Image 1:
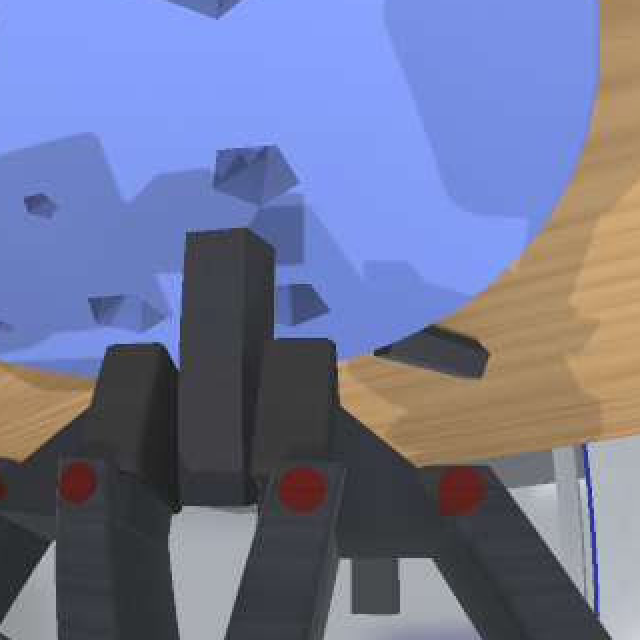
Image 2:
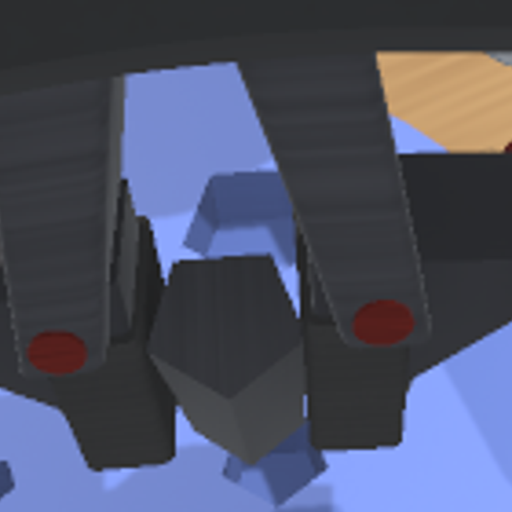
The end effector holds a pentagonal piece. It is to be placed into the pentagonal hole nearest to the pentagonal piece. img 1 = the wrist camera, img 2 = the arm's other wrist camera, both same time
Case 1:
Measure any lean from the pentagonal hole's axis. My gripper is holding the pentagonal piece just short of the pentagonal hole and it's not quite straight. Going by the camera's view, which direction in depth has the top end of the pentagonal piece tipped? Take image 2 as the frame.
Toward the camera
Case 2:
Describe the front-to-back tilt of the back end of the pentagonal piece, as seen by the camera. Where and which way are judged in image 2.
Leaning toward the camera
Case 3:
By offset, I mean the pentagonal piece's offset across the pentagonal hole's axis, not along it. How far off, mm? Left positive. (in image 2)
2 mm
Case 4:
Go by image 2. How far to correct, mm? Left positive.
-2 mm
